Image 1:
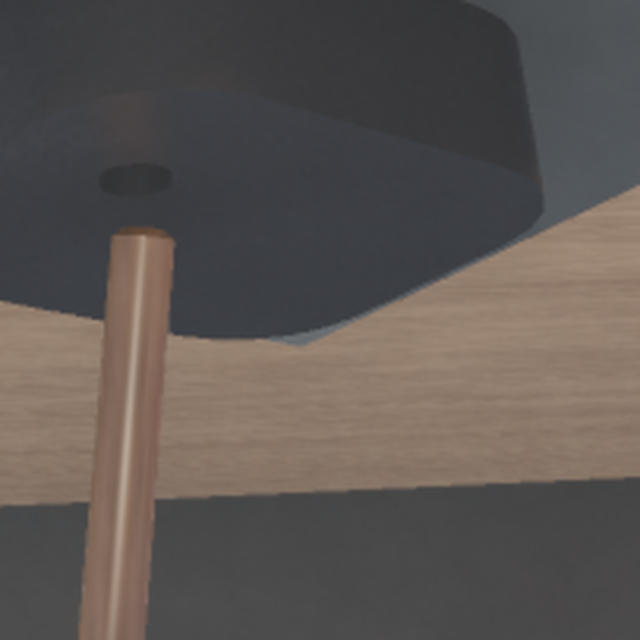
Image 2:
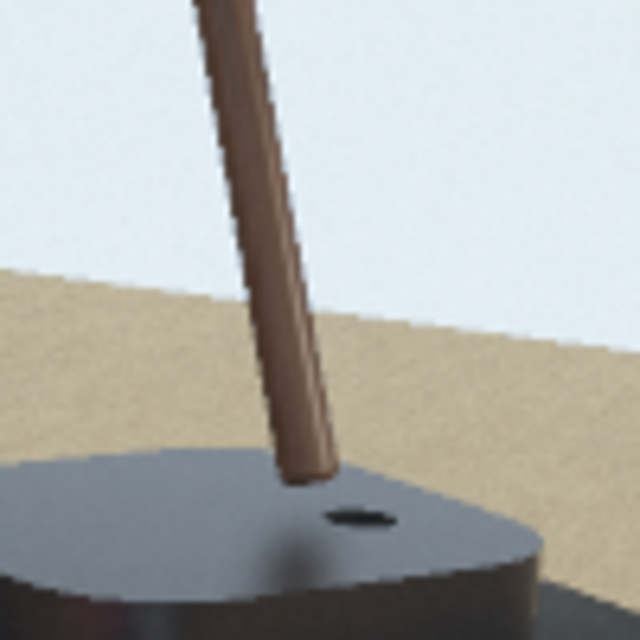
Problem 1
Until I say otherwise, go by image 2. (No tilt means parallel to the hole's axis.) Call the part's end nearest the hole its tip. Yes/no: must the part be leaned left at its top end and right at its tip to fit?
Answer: no

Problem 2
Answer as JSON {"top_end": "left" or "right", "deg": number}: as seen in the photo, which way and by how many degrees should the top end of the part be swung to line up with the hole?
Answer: {"top_end": "right", "deg": 15}

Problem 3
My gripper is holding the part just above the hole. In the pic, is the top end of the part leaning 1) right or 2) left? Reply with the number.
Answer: 2

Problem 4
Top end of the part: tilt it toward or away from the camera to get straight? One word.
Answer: toward

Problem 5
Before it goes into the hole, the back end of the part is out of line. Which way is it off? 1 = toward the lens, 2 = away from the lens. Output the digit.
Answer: 2

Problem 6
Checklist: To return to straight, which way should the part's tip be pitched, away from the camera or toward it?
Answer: The tip should be pitched 12° away from the camera.

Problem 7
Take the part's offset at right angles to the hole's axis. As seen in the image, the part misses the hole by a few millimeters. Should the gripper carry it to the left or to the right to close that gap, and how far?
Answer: To the right, 4 mm
